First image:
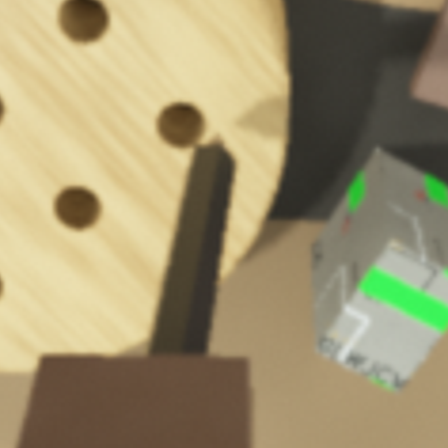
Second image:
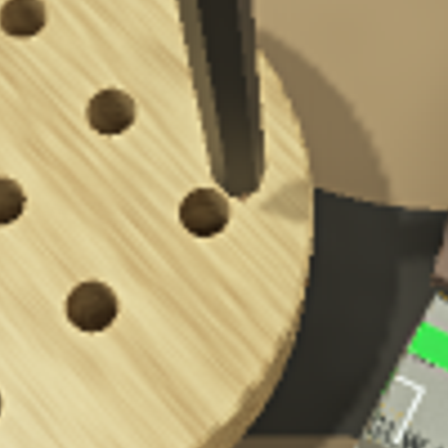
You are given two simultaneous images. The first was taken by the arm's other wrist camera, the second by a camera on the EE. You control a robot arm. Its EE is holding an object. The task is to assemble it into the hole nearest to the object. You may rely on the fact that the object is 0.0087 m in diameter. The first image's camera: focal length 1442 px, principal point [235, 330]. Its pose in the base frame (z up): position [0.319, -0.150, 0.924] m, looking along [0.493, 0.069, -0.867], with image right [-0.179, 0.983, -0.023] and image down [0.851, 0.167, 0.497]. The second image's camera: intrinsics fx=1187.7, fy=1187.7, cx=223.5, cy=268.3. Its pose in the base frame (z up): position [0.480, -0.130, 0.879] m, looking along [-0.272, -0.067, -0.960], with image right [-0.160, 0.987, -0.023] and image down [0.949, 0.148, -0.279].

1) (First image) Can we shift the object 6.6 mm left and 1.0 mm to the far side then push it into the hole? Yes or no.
No. Swing the object's back end 2° right, pivoting on its leading end. Then make that move, and guide it straight in.
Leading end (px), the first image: [217, 136]
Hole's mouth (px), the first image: [181, 125]
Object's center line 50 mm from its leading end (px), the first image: [192, 267]
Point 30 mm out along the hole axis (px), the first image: [170, 196]
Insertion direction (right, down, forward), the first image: [0.02, -0.50, 0.87]
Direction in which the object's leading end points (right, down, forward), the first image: [0.06, -0.49, 0.87]
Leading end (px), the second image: [243, 200]
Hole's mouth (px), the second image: [204, 212]
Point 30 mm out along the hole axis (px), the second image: [196, 146]
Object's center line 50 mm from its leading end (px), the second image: [224, 69]
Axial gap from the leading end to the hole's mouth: 5.1 mm
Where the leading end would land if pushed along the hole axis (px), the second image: [243, 210]
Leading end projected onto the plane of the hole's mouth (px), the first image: [218, 125]
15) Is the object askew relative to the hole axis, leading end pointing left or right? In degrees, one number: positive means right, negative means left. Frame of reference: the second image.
2
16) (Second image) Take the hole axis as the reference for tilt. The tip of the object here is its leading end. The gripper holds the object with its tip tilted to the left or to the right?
The tip is tilted to the right.
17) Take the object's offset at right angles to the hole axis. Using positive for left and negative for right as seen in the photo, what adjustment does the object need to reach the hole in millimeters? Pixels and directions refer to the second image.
+6.7 mm
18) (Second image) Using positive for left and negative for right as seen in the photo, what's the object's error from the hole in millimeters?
-6.7 mm
